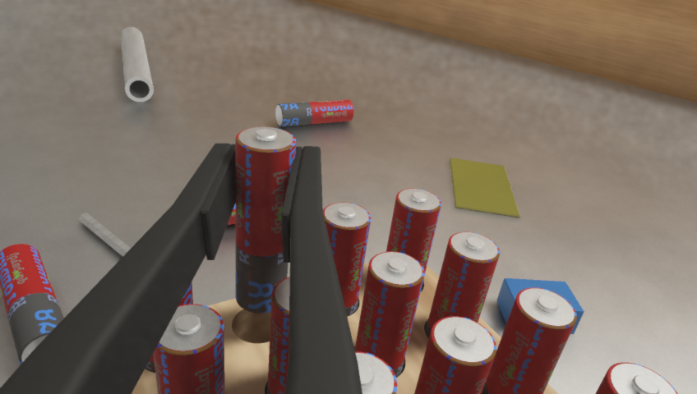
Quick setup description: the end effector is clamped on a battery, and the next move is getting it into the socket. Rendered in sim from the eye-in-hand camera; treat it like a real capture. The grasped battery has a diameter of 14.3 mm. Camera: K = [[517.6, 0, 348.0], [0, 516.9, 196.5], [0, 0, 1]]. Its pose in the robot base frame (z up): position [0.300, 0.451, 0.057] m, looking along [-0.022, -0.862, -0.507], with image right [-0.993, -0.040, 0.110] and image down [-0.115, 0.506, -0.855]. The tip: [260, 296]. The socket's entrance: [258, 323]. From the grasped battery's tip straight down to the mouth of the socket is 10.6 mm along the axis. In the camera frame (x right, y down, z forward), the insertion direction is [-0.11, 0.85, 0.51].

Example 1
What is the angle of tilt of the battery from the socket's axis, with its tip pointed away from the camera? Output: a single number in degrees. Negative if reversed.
0
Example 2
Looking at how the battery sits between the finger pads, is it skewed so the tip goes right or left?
left
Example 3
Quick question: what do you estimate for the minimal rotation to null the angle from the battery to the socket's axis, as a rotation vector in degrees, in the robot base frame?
[0, 0, 0]
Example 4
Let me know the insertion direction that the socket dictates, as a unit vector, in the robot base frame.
[0.00, 0.00, -1.00]
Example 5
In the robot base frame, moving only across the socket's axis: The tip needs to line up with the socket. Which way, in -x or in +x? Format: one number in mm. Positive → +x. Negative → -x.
0
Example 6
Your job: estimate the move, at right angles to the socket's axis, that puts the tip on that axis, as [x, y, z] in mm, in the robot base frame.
[0.4, 0.0, 0.0]
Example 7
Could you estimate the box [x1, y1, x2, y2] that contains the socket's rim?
[231, 305, 285, 343]
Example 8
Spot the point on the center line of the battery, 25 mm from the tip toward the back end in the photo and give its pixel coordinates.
[263, 224]
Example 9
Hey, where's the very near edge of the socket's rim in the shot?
[258, 343]
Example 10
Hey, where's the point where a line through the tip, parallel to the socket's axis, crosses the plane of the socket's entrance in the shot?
[260, 323]
